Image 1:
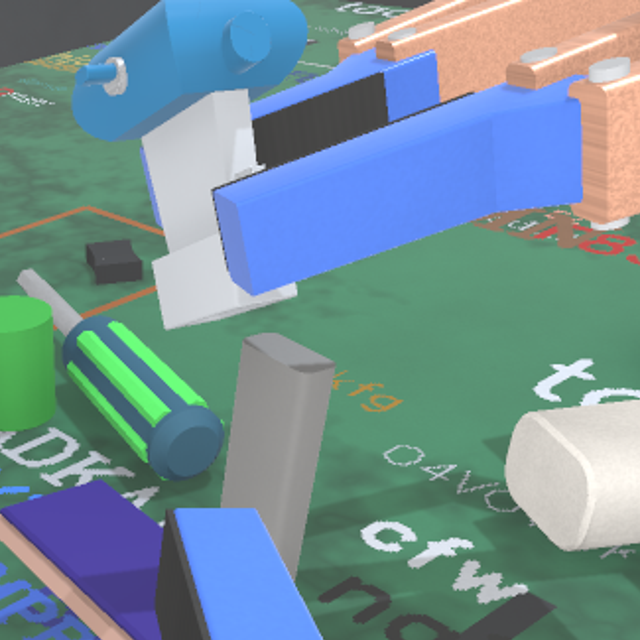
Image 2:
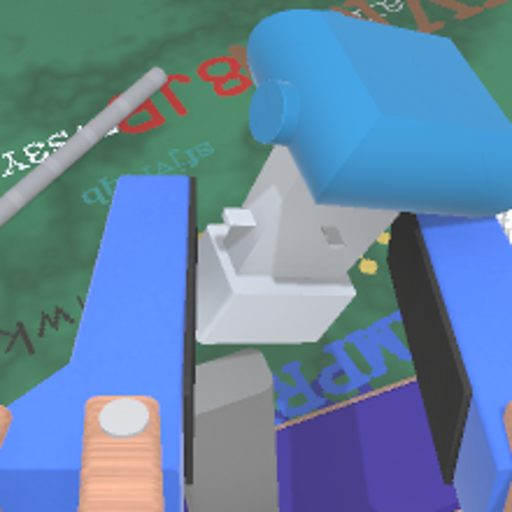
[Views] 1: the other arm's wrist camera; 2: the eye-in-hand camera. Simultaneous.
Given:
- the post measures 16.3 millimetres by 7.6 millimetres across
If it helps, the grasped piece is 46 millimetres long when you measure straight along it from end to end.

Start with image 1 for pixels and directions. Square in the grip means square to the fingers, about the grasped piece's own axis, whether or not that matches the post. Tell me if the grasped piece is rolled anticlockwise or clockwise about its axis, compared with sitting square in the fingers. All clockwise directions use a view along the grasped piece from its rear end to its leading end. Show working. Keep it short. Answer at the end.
Across its leading end, its midline runs from [198, 319] to [258, 308]
Square in the fingers, that would run from [193, 321] to [264, 306]
So it's rolled about 19° anticlockwise
Final answer: Anticlockwise
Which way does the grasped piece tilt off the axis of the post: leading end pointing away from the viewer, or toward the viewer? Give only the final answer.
Toward
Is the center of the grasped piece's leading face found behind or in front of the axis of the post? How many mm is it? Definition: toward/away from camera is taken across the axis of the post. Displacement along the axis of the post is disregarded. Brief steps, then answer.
Image 1: leading end at [228, 313], post at [288, 352]
Image 2: leading end at [246, 310], post at [215, 383]
Let g be the gap along the axis, d the offset away from image 1's camera, and s the offset to the right in image 1
s ≈ -10.2 mm
In image 1 it looks 5.1 mm out along the axis: 0.92 g + 0.39 d + 0.01 s = 5.1
In image 2 it looks 6.1 mm across the axis (right is positive): 0.85 d - 0.52 s = 6.1
Solving: g = 5.3 mm, d = 0.9 mm
Final answer: 0.9 mm behind
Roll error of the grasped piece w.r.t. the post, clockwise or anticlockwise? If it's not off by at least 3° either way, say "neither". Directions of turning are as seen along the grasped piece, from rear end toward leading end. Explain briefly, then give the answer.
Across its leading end, its midline runs from [198, 319] to [258, 308]
Matched to the post, that would run from [198, 319] to [257, 308]
So it's rolled about 1° clockwise
Final answer: neither
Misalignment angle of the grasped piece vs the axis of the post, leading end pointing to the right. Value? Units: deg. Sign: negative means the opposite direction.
18
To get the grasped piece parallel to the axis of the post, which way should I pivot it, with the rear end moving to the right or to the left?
Right
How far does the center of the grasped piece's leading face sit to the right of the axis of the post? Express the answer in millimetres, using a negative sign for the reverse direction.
-10.2
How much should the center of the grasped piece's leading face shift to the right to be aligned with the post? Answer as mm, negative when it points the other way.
10.2
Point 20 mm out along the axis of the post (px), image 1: [307, 229]
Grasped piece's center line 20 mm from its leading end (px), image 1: [205, 189]
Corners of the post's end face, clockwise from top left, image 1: [237, 339], [272, 330], [341, 365], [305, 375]
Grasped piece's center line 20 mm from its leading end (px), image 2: [312, 220]
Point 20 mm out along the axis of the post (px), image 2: [204, 308]
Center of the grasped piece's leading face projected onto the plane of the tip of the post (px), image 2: [248, 329]
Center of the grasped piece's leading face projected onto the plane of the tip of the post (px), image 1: [224, 344]
